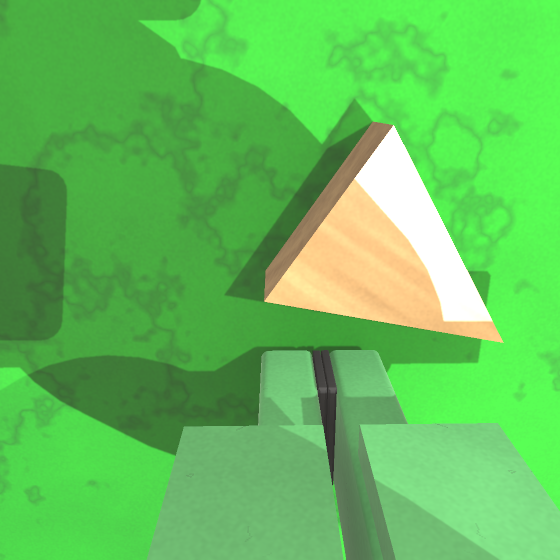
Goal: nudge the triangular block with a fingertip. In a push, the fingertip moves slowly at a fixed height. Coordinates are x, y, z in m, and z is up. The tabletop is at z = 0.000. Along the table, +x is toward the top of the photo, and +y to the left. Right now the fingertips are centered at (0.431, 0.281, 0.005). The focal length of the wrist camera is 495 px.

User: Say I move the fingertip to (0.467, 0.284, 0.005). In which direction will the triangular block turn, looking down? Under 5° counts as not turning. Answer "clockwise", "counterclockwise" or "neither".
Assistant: clockwise

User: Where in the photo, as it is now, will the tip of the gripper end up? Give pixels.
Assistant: (310, 249)

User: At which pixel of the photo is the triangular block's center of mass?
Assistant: (378, 248)

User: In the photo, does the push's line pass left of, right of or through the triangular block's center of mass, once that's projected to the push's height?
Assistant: Left of it

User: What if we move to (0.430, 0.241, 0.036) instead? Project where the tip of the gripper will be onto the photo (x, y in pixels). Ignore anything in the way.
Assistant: (559, 495)

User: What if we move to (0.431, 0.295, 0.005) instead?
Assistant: (261, 395)
